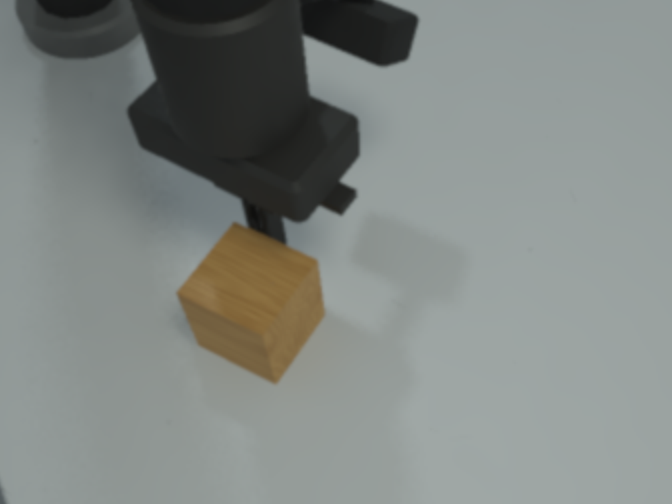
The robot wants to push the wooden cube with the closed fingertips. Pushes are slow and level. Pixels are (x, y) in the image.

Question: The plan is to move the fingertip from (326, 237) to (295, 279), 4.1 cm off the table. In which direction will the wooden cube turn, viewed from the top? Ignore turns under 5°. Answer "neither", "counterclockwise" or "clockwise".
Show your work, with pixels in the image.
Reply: In the image, it goes mostly down.
The center of mass is at (255, 304). Projected to the push's height, it's at (251, 288).
The push's line passes right of the center of mass.
Pushing down, right of the center of mass, turns it clockwise.
Answer: clockwise
